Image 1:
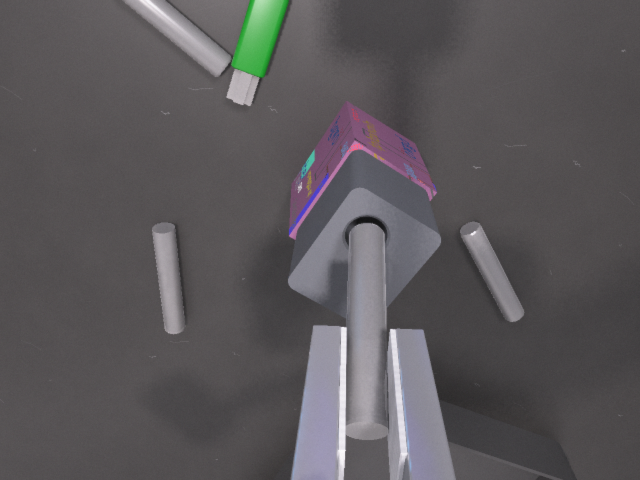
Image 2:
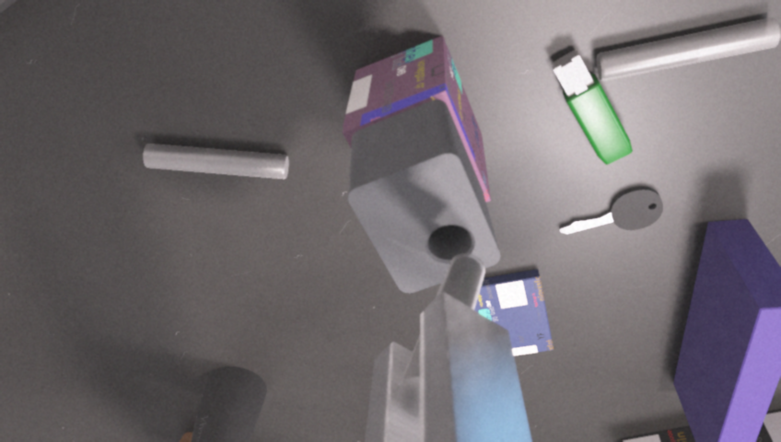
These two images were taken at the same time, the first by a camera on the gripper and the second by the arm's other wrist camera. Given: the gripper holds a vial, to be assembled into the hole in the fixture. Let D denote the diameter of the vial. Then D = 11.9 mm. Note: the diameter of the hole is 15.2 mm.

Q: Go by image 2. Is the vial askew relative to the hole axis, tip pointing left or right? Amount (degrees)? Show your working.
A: Tip at x=467, y=268
10 mm back along its center line: x=462, y=282
If it were straight, that would be at x=471, y=288
The difference has a component of 7.7 px left
At about 3.17 px/mm, that's 7.7 / 3.17 = 2.4 mm
Its rear end leans asin(2.4 / 10) = 14° that way, so its tip points right
So: right, 14 degrees

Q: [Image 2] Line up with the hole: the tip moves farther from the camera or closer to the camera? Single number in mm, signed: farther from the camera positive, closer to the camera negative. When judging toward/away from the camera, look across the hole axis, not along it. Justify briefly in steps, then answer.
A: Image 2: tip at x=467, y=268, hole at x=450, y=244
Image 1: tip at x=366, y=233, hole at x=366, y=236
Let g be the gap along the axis, d the offset away from image 2's camera, and s the offset to the right in image 2
s ≈ 4.3 mm
In image 2 it looks 8.7 mm out along the axis: 0.62 g + 0.78 d - 0.01 s = 8.7
In image 1 it looks -1.1 mm out along the axis: 0.47 g - 0.58 d - 0.67 s = -1.1
Solving: g = 8.9 mm, d = 4.1 mm
So: -4.1

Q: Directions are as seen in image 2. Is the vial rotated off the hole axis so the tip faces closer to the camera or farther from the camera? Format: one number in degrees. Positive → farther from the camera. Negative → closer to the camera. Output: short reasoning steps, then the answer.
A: Tip at x=467, y=268
10 mm back along its center line: x=462, y=282
If it were straight, that would be at x=471, y=288
The difference has a component of 6.3 px closer to the camera
At about 2.34 px/mm, that's 6.3 / 2.34 = 2.7 mm
Its rear end leans asin(2.7 / 10) = 16° that way, so its tip points farther from the camera
So: 16
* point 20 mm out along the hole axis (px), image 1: x=367, y=265
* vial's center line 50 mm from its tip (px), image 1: x=366, y=367
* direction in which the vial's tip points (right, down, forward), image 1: [0.06, -0.76, 0.65]
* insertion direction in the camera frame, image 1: [0.05, -0.47, 0.88]
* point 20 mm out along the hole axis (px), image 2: x=456, y=283
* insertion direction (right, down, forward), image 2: [-0.02, -0.58, 0.81]
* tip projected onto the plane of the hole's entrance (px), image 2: x=464, y=251
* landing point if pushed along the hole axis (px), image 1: x=366, y=221
